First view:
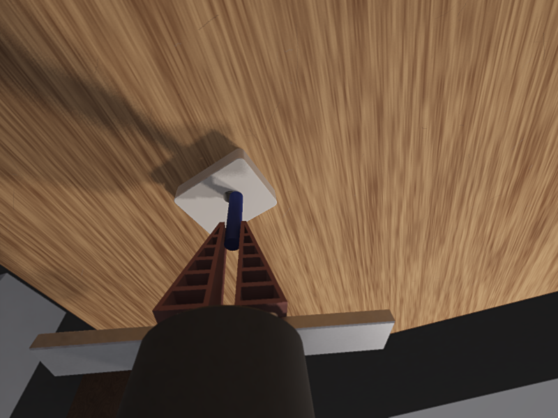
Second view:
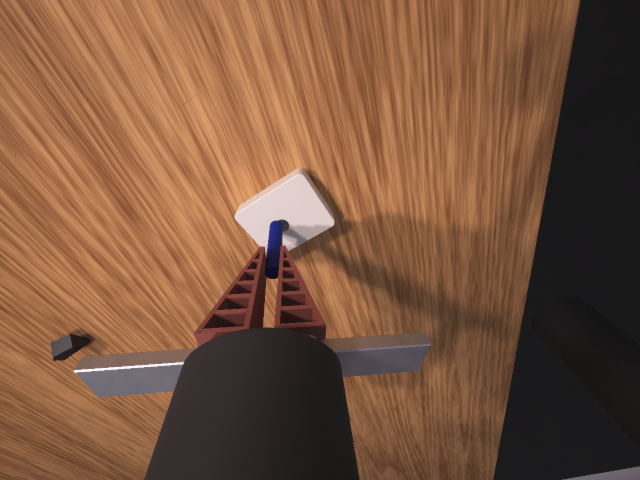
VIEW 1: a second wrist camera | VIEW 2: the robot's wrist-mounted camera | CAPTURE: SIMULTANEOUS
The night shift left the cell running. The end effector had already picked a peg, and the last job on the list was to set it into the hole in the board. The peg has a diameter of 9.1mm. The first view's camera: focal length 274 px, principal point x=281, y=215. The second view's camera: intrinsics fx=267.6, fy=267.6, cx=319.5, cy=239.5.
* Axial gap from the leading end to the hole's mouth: 0.5 mm
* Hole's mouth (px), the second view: x=282, y=225
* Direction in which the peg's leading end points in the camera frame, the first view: [-0.09, -0.58, 0.81]
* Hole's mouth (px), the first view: x=230, y=196
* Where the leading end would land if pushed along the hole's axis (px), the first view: x=236, y=196
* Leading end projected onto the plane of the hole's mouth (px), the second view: x=276, y=225
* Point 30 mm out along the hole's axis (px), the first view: x=229, y=225
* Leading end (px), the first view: x=236, y=197
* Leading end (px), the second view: x=276, y=226
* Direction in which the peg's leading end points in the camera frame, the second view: [-0.09, -0.58, 0.81]

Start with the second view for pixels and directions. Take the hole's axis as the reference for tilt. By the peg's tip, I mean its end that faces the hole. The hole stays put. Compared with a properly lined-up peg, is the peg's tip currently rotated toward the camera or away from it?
The tip is rotated 3° toward the camera.
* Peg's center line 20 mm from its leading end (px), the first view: x=235, y=213
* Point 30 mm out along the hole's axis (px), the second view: x=279, y=249
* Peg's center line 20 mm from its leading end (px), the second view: x=275, y=242
